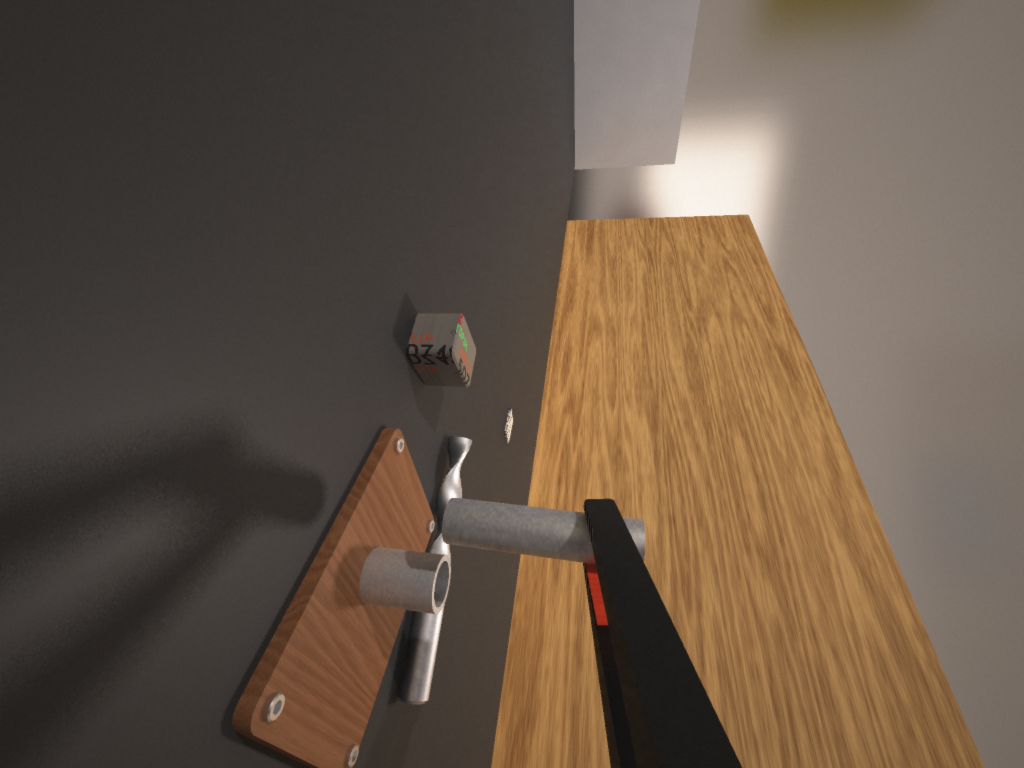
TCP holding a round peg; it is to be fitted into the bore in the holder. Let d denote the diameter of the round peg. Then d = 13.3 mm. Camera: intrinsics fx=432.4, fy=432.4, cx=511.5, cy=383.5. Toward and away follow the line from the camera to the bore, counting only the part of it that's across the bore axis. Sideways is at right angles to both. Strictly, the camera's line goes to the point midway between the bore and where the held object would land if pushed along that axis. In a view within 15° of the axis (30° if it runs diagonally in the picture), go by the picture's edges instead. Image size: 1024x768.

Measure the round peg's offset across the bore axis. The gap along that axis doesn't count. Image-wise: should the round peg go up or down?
Down
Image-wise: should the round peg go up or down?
Down
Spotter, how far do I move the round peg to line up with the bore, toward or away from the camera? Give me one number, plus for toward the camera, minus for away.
-16.1 mm
